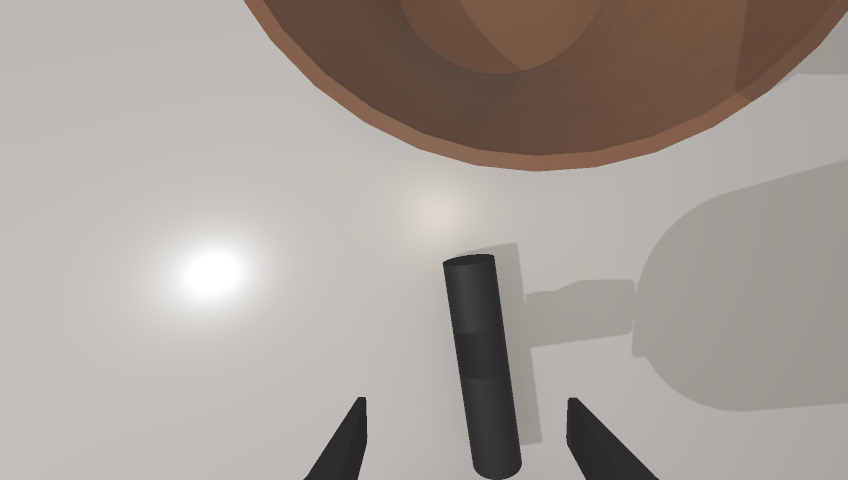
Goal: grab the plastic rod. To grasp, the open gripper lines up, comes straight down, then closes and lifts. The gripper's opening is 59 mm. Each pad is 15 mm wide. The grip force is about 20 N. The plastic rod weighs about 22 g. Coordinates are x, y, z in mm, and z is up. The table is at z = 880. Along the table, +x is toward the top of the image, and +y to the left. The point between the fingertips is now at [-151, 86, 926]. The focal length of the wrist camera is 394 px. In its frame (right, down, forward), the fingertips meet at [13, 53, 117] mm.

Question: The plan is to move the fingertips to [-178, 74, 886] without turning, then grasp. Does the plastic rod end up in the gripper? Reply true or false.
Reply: true

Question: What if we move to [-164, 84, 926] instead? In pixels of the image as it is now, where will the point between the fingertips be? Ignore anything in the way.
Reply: [473, 458]

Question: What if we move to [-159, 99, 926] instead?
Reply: [422, 441]
